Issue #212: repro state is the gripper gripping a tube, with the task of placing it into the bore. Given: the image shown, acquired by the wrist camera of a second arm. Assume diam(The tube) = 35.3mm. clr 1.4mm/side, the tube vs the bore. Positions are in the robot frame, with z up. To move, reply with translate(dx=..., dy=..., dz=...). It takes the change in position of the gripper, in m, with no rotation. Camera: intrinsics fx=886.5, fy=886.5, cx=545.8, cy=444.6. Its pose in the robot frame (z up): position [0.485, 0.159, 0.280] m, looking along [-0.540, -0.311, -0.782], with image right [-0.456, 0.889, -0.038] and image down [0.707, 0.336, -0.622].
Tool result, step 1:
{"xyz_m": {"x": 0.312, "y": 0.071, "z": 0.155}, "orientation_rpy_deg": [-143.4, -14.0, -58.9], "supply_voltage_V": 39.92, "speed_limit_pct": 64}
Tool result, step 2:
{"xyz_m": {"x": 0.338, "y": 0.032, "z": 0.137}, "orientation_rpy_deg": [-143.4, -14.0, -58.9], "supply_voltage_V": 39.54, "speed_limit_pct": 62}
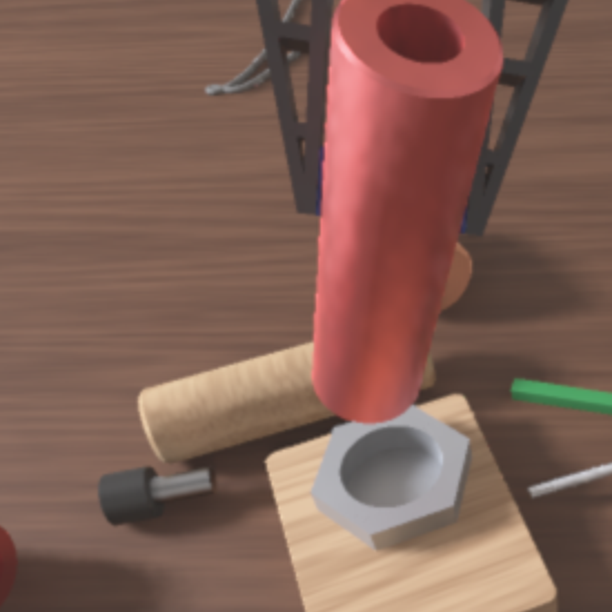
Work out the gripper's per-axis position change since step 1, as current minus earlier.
{"x": 0.026, "y": -0.039, "z": -0.018}
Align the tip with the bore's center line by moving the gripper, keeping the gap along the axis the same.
translate(dx=0.001, dy=0.001, dz=0.000)
